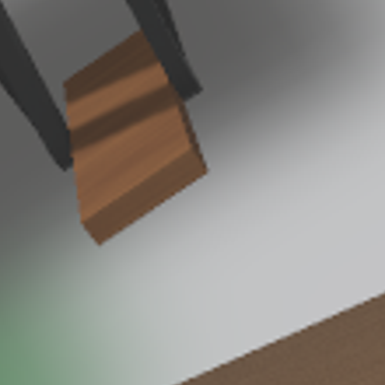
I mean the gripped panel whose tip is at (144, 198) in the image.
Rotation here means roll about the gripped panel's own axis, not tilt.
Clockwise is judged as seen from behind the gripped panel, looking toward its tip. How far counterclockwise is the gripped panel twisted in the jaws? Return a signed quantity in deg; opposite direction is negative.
-4
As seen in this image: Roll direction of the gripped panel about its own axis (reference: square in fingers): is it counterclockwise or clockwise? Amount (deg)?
counterclockwise, 4 deg
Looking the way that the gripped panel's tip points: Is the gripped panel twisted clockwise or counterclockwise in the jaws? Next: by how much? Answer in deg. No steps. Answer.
clockwise, 4 deg
